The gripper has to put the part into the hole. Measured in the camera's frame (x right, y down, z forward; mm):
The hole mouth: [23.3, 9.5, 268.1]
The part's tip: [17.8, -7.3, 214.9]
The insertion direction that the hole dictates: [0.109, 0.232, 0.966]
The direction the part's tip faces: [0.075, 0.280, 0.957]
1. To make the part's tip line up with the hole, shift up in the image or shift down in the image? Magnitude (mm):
down, 3.9 mm

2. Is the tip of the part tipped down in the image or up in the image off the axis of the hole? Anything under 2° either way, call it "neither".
down

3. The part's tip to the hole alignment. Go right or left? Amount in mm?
left, 0.6 mm

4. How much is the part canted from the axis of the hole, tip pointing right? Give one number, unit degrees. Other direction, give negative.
-2.0
